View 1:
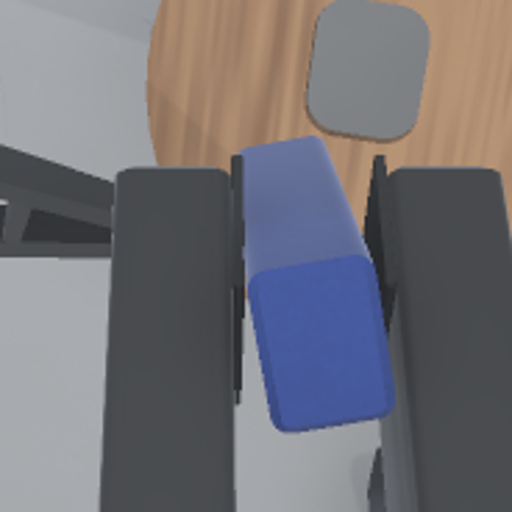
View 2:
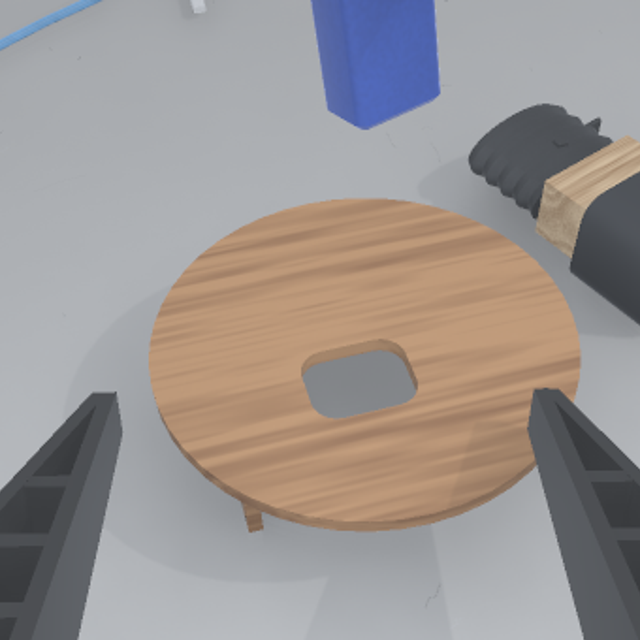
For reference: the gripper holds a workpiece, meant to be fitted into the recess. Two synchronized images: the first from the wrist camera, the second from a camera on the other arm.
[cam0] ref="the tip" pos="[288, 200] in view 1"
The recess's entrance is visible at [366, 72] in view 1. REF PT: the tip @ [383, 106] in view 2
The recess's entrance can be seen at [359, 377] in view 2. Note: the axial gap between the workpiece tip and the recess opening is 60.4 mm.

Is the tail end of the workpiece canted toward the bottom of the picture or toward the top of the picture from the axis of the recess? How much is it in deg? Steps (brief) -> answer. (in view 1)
Tip at [288, 200]
30 mm back along its center line: [306, 278]
If it were straight, that would be at [238, 291]
The difference has a component of 15.7 px toward the top of the picture
At about 10.18 px/mm, that's 15.7 / 10.18 = 1.5 mm
Its tail end leans asin(1.5 / 30) = 3° that way, so its tip points toward the bottom of the picture
Answer: Up, 3 degrees
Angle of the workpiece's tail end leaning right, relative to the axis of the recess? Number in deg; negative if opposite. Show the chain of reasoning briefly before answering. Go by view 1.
Tip at [288, 200]
30 mm back along its center line: [306, 278]
If it were straight, that would be at [238, 291]
The difference has a component of 66.7 px right
At about 10.78 px/mm, that's 66.7 / 10.78 = 6.2 mm
Its tail end leans asin(6.2 / 30) = 12° that way, so its tip points left
Answer: +12
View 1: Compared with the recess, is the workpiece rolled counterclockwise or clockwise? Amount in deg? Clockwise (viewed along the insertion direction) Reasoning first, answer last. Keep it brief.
Across its tip, its midline runs from [251, 207] to [326, 194]
Matched to the recess, that would run from [250, 196] to [326, 205]
So it's rolled about 17° counterclockwise
Answer: Counterclockwise, 17 degrees
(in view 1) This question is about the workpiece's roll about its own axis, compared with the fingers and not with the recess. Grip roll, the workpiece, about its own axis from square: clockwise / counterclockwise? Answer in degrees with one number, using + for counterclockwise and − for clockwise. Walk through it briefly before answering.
Across its tip, its midline runs from [251, 207] to [326, 194]
Square in the fingers, that would run from [250, 200] to [326, 200]
So it's rolled about 10° counterclockwise
Answer: +10
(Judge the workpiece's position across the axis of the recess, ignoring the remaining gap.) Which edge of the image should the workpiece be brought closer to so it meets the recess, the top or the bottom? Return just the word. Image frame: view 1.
top
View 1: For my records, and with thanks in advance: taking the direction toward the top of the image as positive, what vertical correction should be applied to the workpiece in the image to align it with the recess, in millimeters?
+2.6 mm
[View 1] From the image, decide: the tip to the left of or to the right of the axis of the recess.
Left
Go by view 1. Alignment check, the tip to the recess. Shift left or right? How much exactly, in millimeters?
Right, 2.3 mm
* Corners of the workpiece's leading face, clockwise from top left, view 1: [241, 154], [317, 140], [334, 246], [260, 259]
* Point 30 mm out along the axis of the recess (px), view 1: [342, 117]
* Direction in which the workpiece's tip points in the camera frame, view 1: [0.00, -0.29, 0.96]
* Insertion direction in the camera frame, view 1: [0.21, -0.33, 0.92]
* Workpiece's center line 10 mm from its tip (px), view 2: [376, 34]
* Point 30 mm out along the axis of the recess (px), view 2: [359, 261]
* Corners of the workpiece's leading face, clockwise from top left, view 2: [331, 112], [402, 82], [437, 99], [363, 131]
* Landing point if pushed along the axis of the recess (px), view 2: [375, 382]
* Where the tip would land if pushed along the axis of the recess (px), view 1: [350, 88]
